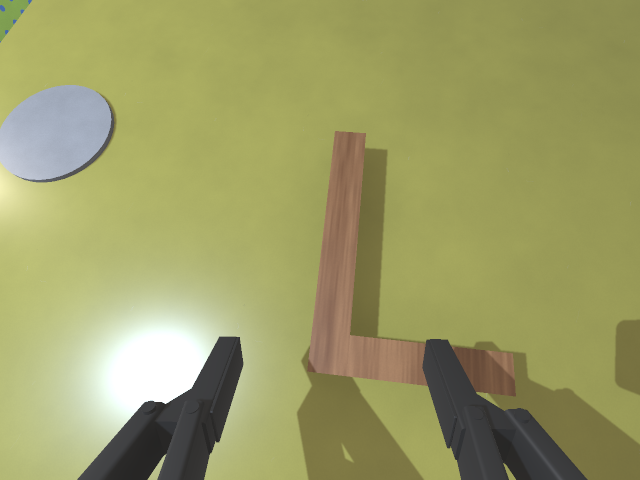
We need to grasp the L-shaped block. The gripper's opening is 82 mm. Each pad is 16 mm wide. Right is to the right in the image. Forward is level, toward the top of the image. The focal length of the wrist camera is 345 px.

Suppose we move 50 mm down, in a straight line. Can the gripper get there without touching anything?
No.

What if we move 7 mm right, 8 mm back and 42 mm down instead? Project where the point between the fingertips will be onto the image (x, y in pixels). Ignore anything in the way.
(344, 368)

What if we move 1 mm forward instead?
(332, 350)
